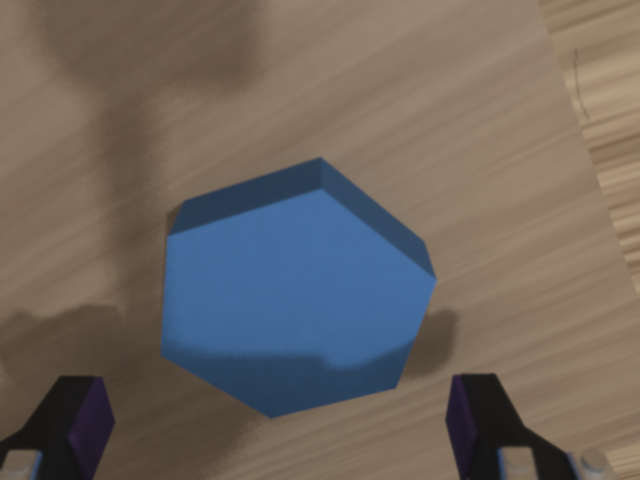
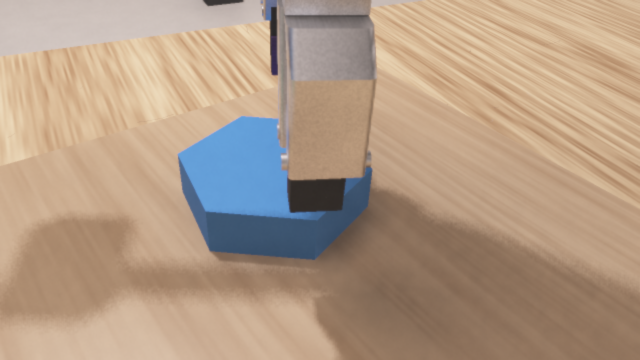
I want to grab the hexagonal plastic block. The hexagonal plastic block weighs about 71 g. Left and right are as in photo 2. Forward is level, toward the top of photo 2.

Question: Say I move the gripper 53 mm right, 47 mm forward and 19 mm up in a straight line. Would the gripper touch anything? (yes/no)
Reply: no
